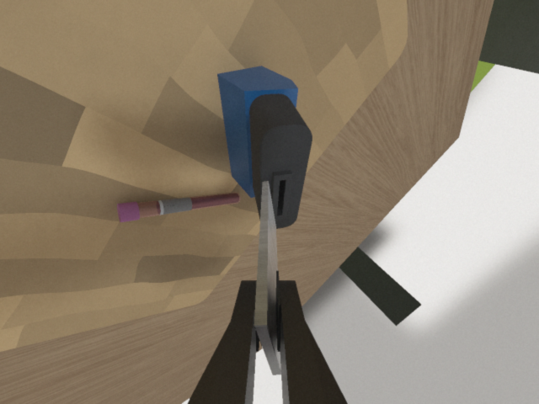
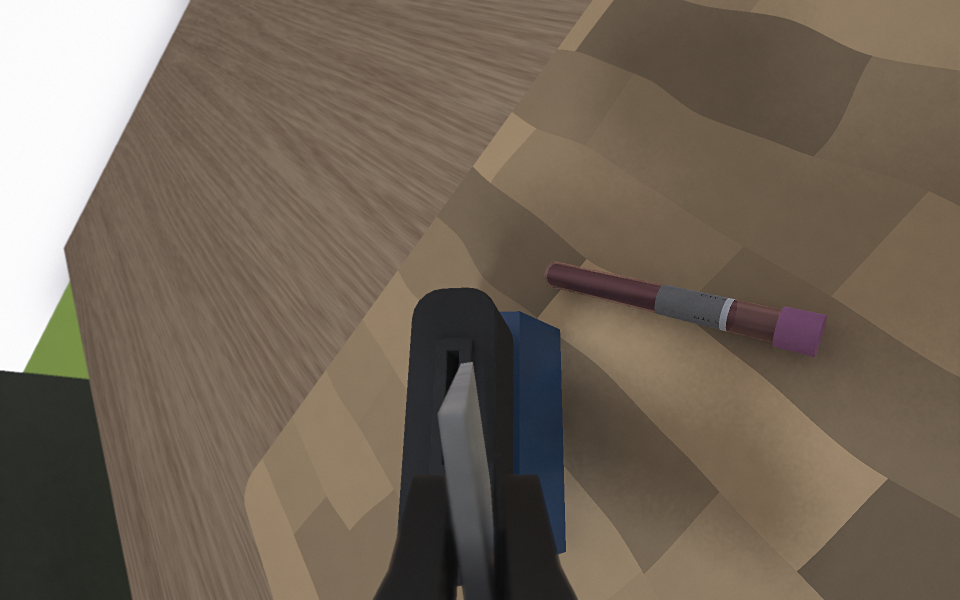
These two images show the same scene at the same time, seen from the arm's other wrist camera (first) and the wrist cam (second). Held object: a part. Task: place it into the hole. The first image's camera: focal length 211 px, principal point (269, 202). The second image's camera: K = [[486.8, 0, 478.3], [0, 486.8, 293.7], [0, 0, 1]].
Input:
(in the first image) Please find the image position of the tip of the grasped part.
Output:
(269, 205)
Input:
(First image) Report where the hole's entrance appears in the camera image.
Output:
(281, 199)
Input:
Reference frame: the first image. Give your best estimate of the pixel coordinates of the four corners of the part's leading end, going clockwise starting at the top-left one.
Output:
(262, 181), (268, 180), (276, 226), (270, 226)
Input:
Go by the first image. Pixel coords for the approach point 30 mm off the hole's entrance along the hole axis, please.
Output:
(296, 246)
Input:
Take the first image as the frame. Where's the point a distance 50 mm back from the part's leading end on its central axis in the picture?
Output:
(269, 294)
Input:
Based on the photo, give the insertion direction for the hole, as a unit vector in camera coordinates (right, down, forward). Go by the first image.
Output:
[-0.20, -0.73, 0.66]
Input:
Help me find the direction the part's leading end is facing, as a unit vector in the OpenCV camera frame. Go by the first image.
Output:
[0.00, -0.55, 0.83]
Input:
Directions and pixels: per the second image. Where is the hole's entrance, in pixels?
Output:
(450, 405)
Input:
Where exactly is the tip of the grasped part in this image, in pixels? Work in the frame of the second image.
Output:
(475, 421)
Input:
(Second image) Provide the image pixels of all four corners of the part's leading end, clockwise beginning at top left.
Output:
(461, 363), (472, 361), (490, 480), (478, 482)
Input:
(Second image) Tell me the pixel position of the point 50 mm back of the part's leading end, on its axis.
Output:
(472, 494)
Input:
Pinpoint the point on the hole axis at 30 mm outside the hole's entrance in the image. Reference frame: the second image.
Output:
(413, 392)
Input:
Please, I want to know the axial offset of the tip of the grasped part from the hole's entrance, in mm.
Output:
6.7 mm
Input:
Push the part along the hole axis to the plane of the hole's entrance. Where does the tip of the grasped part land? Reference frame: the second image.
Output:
(480, 423)
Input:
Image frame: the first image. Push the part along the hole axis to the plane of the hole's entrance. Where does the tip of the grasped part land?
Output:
(267, 196)
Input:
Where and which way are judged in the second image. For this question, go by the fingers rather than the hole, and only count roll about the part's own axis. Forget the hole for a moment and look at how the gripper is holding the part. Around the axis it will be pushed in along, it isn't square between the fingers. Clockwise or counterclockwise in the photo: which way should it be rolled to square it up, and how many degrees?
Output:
clockwise, 8 degrees
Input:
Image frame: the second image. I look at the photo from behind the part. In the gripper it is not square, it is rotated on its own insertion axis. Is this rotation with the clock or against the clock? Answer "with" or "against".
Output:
against
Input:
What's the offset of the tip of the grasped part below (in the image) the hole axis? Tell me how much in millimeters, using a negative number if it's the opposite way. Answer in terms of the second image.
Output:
+4.6
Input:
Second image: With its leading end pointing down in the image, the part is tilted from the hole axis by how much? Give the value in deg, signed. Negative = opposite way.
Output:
-14
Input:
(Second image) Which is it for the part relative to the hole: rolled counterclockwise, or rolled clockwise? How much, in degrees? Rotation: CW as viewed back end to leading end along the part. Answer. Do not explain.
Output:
counterclockwise, 8 degrees
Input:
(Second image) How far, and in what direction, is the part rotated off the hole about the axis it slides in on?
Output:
8 degrees counterclockwise
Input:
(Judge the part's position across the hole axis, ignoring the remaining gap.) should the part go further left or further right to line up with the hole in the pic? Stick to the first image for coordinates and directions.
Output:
further right
